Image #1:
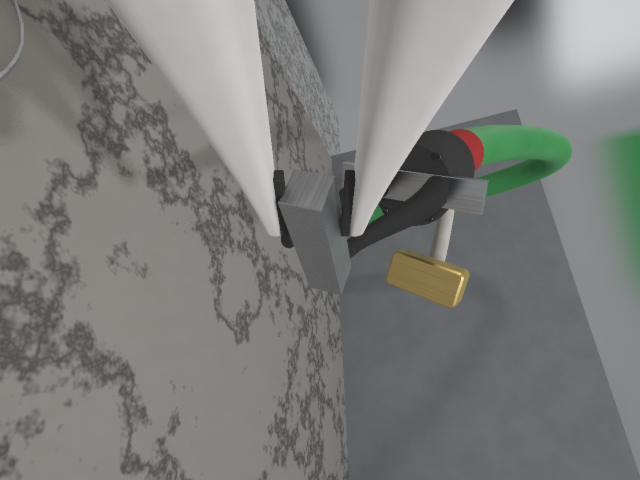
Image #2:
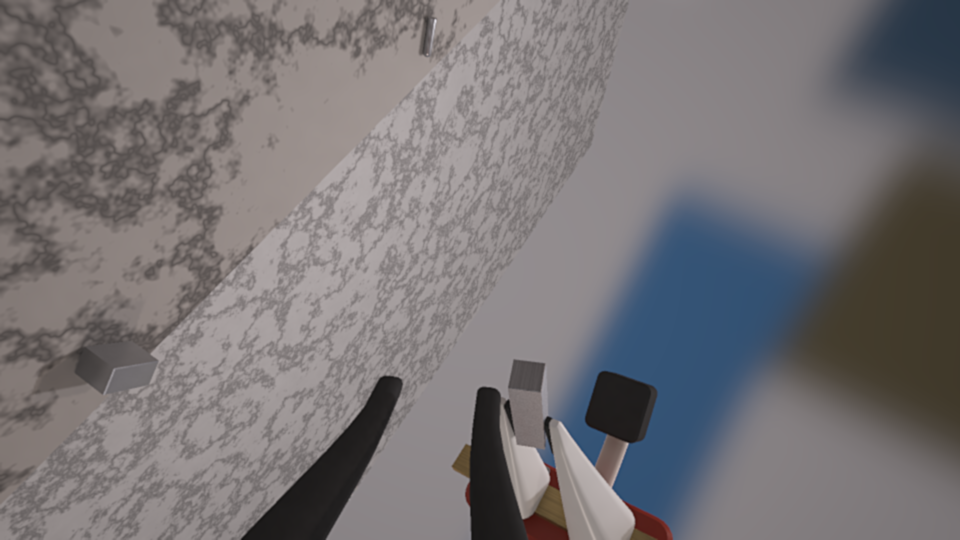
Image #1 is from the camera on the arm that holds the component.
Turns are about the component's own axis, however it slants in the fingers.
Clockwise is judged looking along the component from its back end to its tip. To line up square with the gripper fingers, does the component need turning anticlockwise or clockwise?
Anticlockwise
